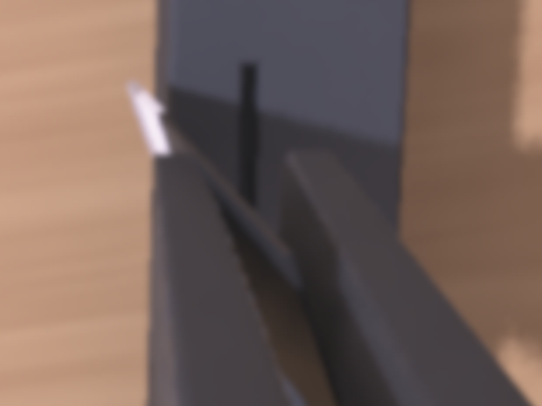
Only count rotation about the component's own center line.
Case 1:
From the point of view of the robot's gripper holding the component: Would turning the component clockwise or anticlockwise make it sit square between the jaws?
Clockwise

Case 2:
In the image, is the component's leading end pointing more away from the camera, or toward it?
Away
